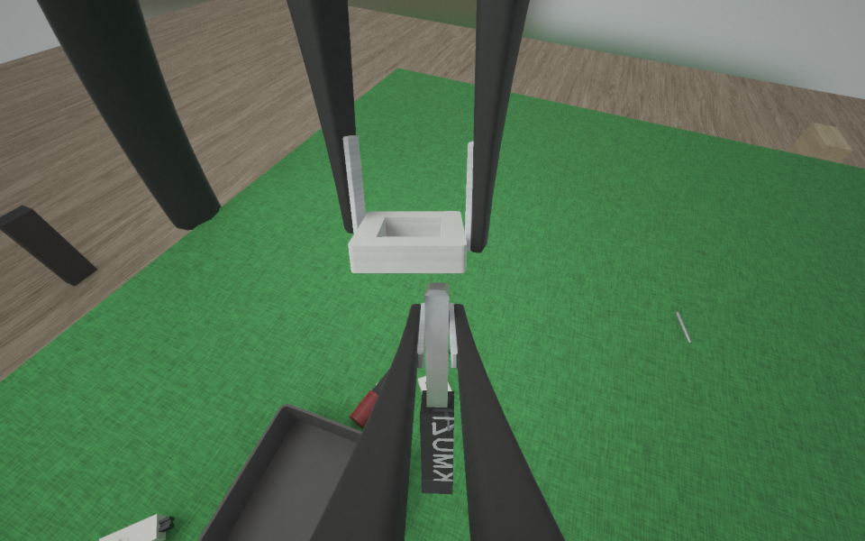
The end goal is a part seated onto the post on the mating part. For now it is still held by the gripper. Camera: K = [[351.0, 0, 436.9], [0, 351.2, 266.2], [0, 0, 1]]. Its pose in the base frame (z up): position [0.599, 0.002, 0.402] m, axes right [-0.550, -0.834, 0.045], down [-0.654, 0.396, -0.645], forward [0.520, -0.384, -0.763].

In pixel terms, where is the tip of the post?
(437, 286)

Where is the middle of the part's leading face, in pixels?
(412, 251)

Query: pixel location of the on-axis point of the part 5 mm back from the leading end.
(411, 236)

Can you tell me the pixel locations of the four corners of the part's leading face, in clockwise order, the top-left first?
(370, 234), (459, 234), (466, 274), (350, 274)

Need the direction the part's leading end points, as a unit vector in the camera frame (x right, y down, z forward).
[0.00, 0.90, 0.43]

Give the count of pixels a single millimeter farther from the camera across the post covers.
1.5

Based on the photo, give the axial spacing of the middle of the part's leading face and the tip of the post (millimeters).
11.2 mm

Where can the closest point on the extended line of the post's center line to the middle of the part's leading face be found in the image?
(437, 254)

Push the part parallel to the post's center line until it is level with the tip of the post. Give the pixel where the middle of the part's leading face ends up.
(413, 282)

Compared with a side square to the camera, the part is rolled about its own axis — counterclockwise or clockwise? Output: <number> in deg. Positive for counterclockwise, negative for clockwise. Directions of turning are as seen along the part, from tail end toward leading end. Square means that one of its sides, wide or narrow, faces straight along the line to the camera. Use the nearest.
-5

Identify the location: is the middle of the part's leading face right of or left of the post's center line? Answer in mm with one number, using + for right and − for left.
-7.8

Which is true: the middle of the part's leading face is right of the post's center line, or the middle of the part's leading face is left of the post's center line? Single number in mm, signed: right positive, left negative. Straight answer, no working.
-7.8

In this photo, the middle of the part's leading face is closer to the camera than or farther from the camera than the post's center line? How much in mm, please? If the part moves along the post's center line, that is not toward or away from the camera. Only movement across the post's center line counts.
Farther, 2.7 mm

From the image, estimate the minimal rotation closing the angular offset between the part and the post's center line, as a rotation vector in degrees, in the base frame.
[0, 0, 0]

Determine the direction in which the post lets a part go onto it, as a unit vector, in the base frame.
[-0.37, 0.19, -0.91]

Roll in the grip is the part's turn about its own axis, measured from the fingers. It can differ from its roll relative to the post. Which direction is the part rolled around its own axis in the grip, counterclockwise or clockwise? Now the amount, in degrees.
Counterclockwise, 22 deg

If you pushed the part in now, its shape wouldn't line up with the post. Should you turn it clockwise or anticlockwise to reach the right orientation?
Turn it clockwise.

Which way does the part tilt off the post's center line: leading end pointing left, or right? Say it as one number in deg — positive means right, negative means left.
0

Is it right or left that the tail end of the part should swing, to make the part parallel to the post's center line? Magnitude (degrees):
0 deg

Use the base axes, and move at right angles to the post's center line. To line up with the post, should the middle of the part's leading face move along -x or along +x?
-x

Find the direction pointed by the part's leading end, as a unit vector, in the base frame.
[-0.37, 0.19, -0.91]
